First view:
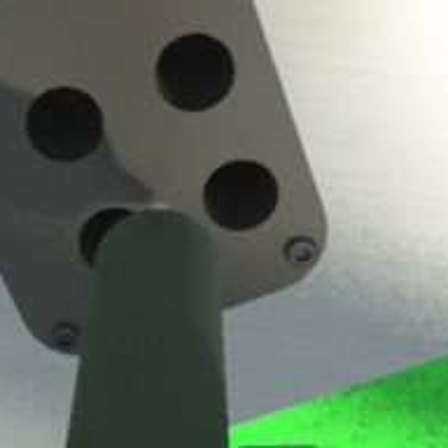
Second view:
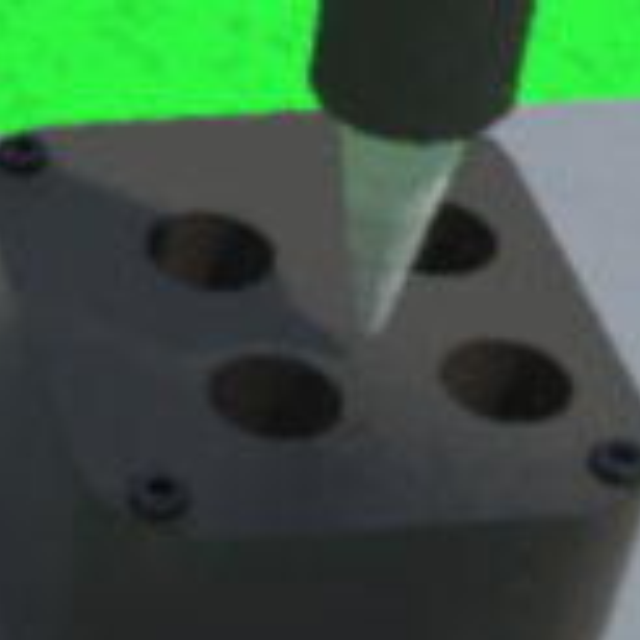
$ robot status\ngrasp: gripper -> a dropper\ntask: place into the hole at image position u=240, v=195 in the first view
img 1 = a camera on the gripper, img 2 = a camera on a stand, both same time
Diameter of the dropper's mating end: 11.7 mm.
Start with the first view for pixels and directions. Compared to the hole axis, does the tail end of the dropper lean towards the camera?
Yes
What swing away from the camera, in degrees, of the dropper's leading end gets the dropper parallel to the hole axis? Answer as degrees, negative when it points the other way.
-3.0
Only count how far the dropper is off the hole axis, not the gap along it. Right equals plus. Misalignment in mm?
-12.8 mm
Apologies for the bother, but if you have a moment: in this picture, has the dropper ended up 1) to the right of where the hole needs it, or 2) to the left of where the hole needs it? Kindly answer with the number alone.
2
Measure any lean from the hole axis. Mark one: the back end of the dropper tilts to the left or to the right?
left
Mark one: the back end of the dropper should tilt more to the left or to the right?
right
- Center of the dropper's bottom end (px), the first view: (159, 209)
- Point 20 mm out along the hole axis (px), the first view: (253, 248)
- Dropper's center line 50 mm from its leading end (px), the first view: (152, 352)
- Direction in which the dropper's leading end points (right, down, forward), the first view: [0.07, -0.48, 0.88]
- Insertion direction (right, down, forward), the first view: [0.01, -0.51, 0.86]
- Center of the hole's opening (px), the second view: (506, 380)
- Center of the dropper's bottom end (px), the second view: (368, 324)
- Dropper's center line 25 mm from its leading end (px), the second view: (415, 64)
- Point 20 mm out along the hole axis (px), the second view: (563, 186)
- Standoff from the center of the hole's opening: 3.8 mm
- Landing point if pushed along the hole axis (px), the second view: (359, 360)
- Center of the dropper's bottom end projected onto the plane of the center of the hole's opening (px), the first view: (158, 200)
